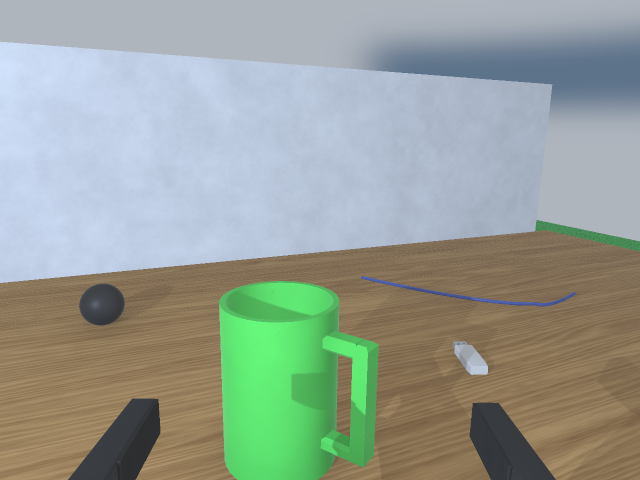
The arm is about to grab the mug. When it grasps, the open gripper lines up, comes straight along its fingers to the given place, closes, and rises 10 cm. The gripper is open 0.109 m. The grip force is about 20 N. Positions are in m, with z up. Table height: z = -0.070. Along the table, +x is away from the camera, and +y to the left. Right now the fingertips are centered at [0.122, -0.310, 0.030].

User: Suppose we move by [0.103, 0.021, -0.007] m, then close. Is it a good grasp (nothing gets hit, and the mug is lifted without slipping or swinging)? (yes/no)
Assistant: yes
